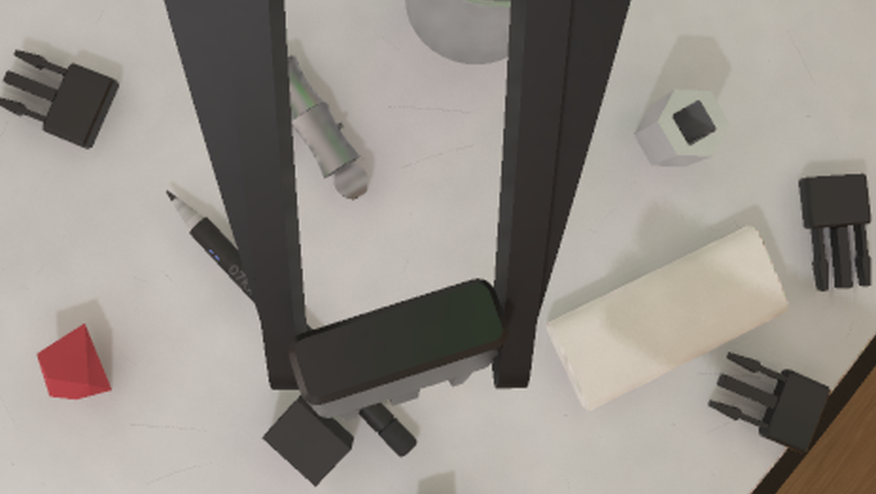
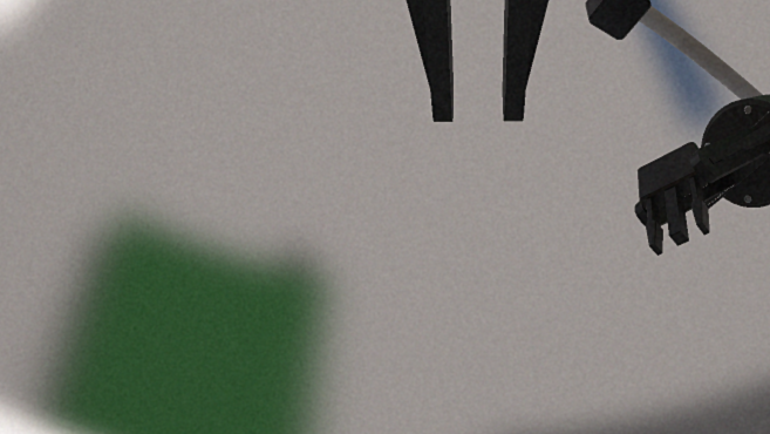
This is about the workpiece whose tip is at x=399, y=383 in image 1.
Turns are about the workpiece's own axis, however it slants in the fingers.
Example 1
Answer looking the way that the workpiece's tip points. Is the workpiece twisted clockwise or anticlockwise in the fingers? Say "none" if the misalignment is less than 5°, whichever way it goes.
anticlockwise
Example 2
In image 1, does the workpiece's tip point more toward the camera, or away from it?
away
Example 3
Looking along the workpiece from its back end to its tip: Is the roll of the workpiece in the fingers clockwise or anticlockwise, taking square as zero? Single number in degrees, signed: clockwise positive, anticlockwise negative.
-17.6
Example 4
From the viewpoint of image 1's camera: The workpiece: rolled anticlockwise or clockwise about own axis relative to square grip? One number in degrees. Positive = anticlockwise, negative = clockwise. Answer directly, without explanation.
17.6
